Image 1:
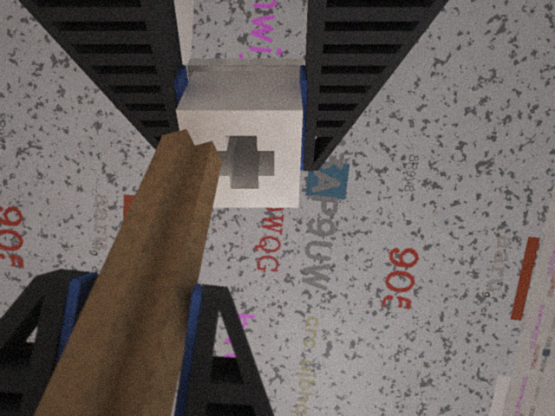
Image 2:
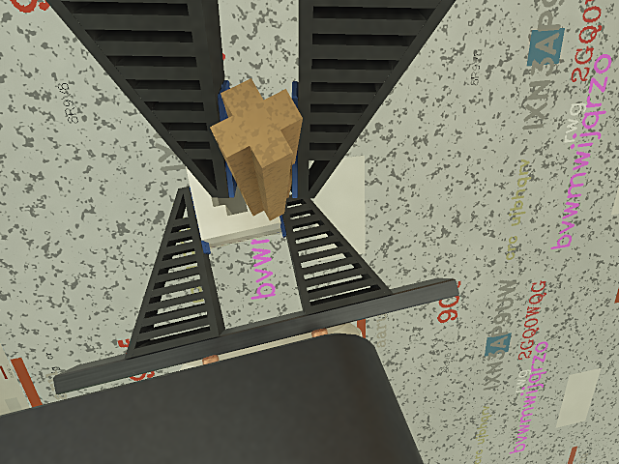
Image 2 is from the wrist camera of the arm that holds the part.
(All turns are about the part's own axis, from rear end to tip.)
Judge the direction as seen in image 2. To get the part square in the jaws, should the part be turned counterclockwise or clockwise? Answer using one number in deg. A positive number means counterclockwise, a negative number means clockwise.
-29
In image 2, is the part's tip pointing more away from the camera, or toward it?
away
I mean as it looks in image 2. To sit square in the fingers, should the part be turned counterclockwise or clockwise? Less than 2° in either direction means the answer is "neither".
clockwise
